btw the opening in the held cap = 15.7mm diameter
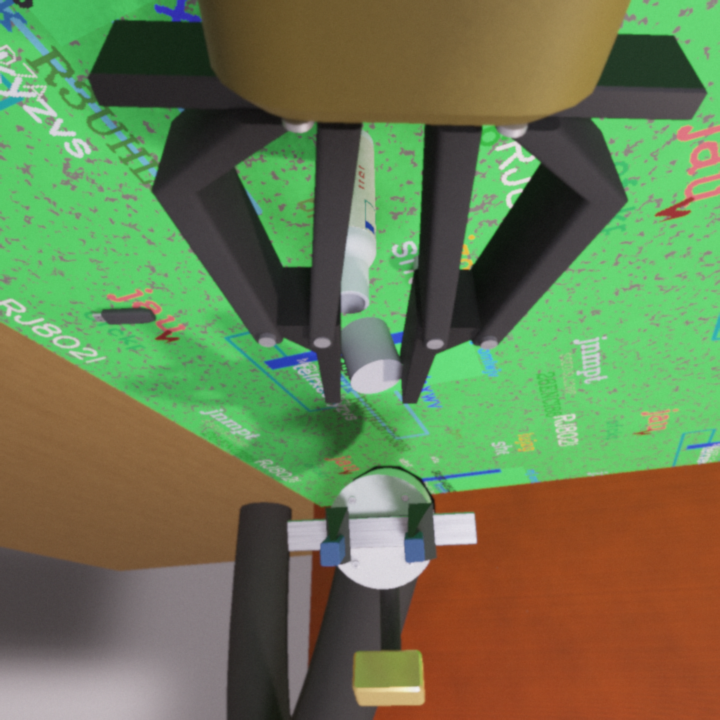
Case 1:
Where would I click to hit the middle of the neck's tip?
(349, 303)

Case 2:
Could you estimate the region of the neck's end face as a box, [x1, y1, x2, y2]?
[330, 291, 368, 314]

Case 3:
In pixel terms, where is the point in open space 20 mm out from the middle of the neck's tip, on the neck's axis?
(349, 350)

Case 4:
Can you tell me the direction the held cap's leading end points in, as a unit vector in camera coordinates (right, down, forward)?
[-0.26, -0.77, 0.58]

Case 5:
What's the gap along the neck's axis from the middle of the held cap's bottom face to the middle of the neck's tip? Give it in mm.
9.7 mm

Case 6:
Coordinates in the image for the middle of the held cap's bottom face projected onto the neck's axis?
(349, 325)

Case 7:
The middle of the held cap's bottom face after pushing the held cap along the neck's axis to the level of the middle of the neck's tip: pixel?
(362, 312)

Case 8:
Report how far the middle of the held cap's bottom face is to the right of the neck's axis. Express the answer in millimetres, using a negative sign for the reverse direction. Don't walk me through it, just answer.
4.8

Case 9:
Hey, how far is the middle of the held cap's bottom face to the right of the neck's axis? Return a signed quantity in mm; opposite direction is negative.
4.8

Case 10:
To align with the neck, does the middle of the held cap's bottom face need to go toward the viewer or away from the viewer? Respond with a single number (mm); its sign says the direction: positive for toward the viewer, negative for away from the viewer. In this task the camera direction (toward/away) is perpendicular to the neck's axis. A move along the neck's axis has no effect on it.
5.7

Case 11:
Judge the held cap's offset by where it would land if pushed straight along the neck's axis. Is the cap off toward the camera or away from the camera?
away from the camera

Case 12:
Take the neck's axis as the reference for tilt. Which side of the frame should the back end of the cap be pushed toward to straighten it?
Left

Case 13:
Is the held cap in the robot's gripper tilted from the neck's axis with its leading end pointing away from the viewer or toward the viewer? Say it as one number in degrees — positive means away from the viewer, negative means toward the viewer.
7

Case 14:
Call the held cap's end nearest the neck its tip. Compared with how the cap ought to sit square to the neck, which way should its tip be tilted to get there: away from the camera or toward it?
Toward it

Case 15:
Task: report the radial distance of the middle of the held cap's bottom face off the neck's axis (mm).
7.4
